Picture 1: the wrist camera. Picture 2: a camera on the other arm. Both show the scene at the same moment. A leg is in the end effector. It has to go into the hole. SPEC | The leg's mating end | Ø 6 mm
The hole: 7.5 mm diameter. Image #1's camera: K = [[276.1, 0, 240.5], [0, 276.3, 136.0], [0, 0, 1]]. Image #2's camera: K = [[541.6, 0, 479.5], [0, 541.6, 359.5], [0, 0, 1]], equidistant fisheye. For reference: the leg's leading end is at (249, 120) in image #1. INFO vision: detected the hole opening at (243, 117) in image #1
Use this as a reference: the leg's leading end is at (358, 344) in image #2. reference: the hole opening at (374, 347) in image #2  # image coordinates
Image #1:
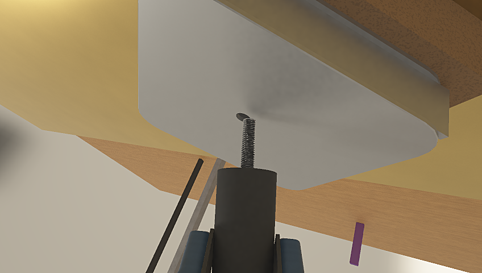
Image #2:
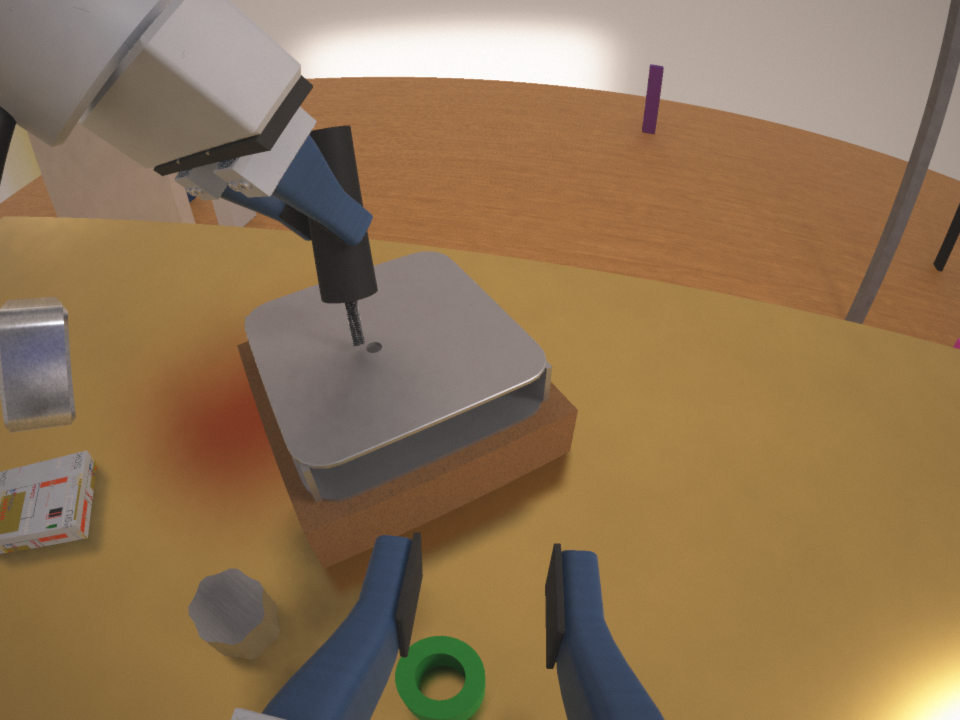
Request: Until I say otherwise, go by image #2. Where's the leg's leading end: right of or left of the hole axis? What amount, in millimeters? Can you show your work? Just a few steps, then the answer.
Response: Leading end at (358, 344), hole at (374, 347)
Gap along the axis ≈ 3.2 mm
Pushed straight in, it lands at (359, 349)
Its miss has a component of 14.3 px left
Scale that way ≈ 2.19 px/mm
Offset = 14.3 / 2.19 = 6.5 mm
Answer: Left, 6.5 mm
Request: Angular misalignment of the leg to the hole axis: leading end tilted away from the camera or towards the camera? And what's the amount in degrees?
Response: Towards, 20°
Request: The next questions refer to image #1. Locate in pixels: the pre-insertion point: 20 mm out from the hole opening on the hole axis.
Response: (228, 154)
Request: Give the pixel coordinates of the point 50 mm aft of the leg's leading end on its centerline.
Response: (243, 238)
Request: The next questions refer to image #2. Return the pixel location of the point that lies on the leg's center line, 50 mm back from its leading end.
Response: (339, 235)
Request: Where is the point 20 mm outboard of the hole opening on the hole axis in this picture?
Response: (367, 312)
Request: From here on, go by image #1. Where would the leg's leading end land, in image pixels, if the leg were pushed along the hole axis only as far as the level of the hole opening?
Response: (251, 114)
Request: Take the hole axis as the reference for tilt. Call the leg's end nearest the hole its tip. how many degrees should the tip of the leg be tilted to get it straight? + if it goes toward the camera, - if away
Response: -9°
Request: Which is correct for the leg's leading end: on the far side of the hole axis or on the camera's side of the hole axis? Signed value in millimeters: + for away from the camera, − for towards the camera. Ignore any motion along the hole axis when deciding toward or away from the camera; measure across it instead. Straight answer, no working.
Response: -5.8
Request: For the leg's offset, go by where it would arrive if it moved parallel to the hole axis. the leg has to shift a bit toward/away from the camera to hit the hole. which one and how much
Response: away, 5.8 mm
